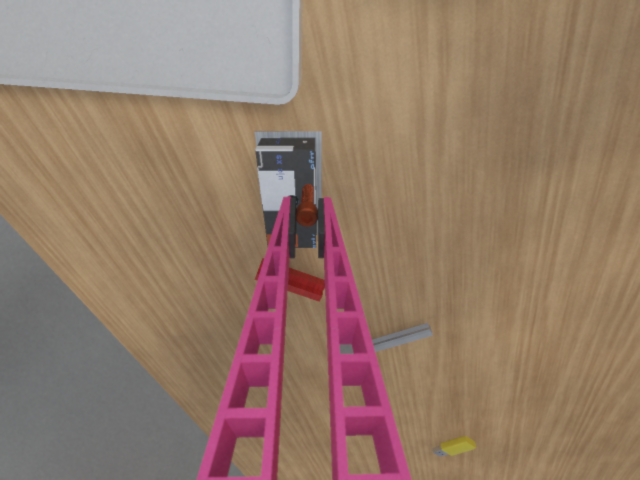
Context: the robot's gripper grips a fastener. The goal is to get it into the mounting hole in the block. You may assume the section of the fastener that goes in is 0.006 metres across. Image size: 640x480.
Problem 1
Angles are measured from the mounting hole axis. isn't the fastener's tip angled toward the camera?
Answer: yes

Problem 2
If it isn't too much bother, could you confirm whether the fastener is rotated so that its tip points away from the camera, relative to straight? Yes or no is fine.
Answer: No

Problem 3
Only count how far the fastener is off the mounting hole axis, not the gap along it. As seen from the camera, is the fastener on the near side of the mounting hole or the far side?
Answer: near

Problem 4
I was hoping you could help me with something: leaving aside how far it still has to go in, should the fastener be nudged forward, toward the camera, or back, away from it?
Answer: back

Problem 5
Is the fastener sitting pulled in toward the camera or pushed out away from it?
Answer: Pulled in toward the camera, 8.4 mm.

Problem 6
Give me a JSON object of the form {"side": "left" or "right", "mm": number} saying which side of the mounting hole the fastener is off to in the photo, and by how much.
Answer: {"side": "right", "mm": 7.1}
